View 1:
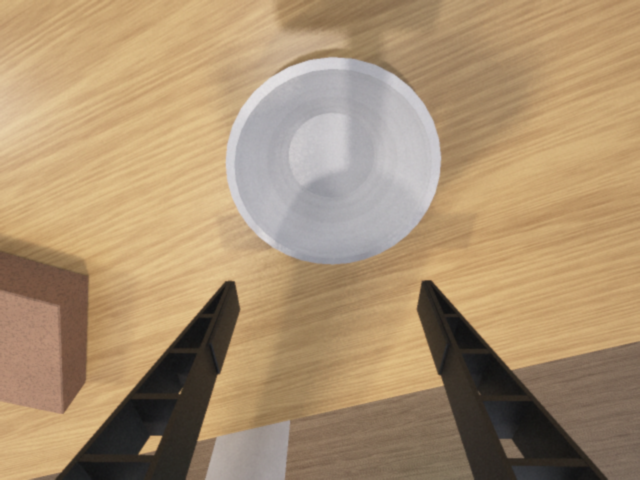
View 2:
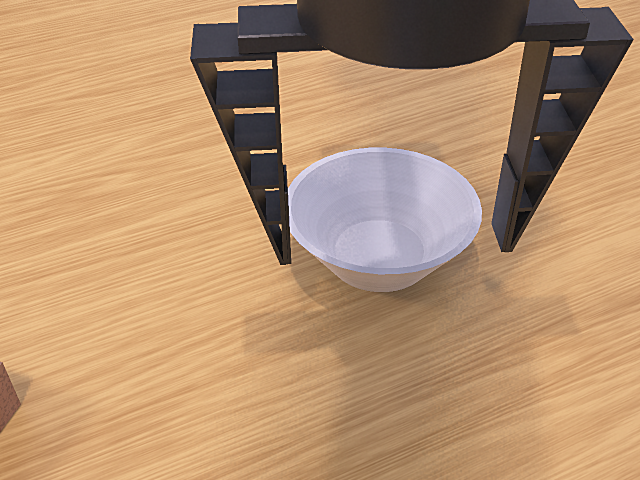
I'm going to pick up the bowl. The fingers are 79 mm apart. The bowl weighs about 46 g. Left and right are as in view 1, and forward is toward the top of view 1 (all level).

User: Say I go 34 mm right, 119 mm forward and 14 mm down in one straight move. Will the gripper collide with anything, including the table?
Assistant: No.
